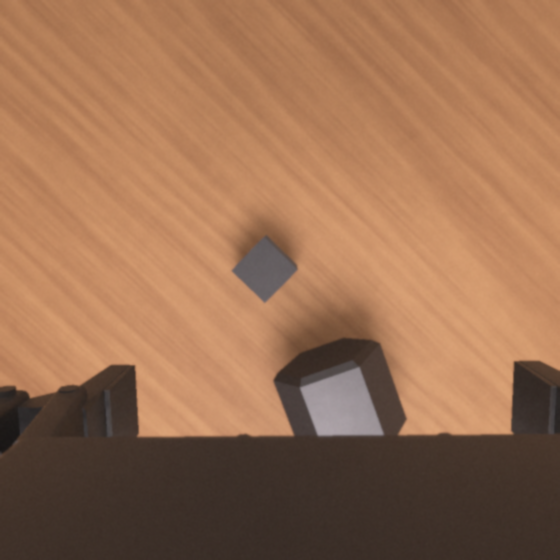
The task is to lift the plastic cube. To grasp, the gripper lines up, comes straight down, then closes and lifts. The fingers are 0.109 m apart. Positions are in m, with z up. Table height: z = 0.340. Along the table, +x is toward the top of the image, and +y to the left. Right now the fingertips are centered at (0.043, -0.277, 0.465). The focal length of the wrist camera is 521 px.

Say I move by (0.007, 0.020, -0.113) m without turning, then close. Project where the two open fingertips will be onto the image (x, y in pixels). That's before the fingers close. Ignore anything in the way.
(163, 306) and (378, 303)

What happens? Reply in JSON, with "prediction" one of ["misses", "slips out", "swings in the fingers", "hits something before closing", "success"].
{"prediction": "slips out"}
